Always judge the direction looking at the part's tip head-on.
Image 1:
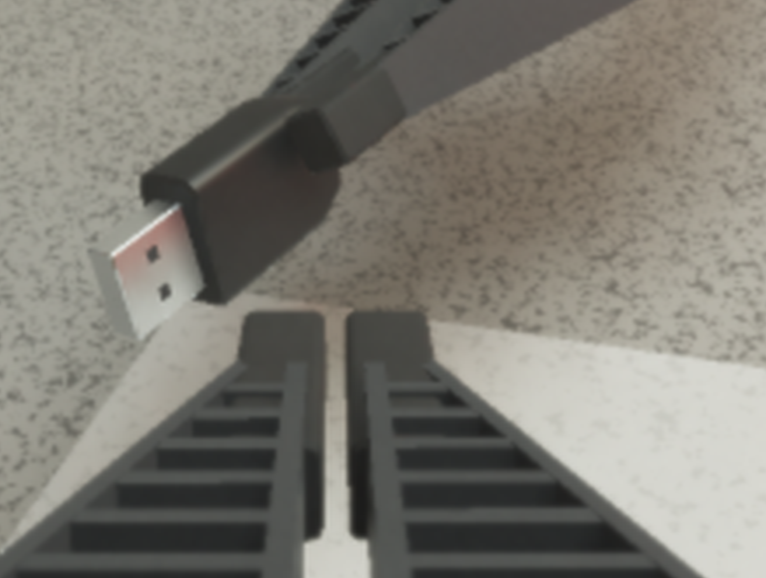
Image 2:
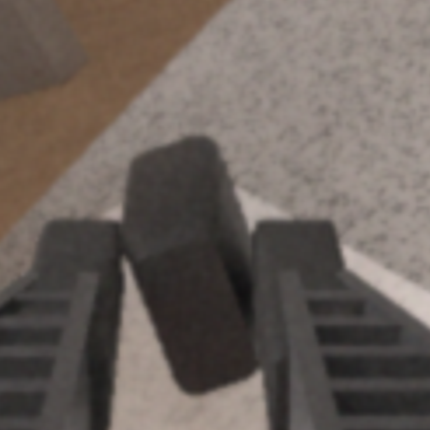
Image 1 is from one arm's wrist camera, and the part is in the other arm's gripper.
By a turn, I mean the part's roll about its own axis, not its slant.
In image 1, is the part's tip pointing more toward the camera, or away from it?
toward
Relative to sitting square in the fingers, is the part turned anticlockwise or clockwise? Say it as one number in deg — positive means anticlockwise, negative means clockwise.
-19.4
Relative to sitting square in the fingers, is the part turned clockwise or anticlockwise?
clockwise
